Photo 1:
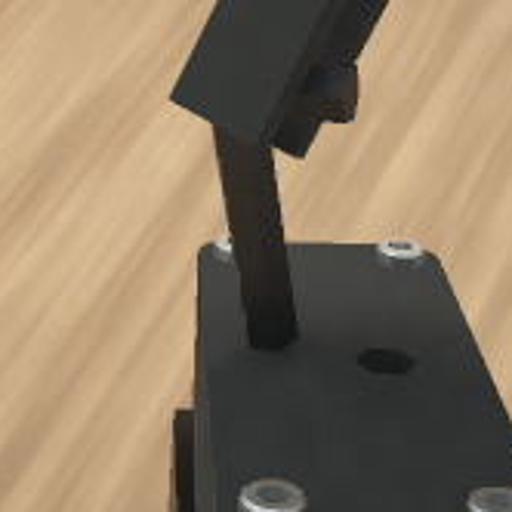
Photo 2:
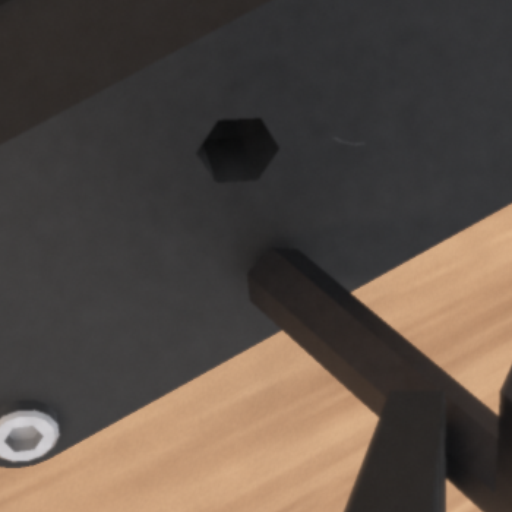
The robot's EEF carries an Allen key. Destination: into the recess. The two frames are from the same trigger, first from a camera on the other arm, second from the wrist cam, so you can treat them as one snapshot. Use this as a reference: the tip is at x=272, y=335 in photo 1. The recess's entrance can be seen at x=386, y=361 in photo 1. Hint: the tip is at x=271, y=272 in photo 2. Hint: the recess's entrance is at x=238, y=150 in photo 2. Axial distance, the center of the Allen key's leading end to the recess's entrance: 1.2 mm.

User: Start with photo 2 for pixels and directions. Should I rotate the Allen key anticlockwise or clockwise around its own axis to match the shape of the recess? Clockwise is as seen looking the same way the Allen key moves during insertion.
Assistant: Anticlockwise

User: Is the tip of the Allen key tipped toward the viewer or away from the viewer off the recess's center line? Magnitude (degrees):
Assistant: 7° toward

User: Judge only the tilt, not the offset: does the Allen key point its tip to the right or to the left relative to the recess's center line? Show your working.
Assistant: Tip at x=271, y=272
30 mm back along its center line: x=471, y=446
If it were straight, that would be at x=350, y=487
The difference has a component of 130.4 px to the right
At about 12.22 px/mm, that's 130.4 / 12.22 = 10.7 mm
Its back end leans asin(10.7 / 30) = 21° that way, so its tip points to the left
Answer: Left

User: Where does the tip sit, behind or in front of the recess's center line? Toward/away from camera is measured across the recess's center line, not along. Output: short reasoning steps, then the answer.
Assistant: Photo 2: tip at x=271, y=272, recess at x=238, y=150
Photo 1: tip at x=272, y=335, recess at x=386, y=361
Let g be the gap along the axis, d the offset away from photo 2's camera, and s the offset to the right in photo 2
s ≈ -1.1 mm
In photo 2 it looks 12.3 mm out along the axis: 0.53 g + 0.85 d + 0.01 s = 12.3
In photo 1 it looks 1.7 mm out along the axis: 0.91 g + 0.01 d - 0.42 s = 1.7
Solving: g = 1.2 mm, d = 13.7 mm
Answer: Behind
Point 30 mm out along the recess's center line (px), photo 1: x=402, y=120
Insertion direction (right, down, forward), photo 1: [-0.02, 0.97, 0.23]
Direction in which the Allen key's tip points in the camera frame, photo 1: [0.16, 0.83, 0.53]
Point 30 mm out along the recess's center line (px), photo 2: x=315, y=352
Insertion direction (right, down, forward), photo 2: [-0.35, -0.54, 0.77]
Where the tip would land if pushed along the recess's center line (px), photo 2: x=269, y=265
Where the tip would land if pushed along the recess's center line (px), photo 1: x=271, y=344
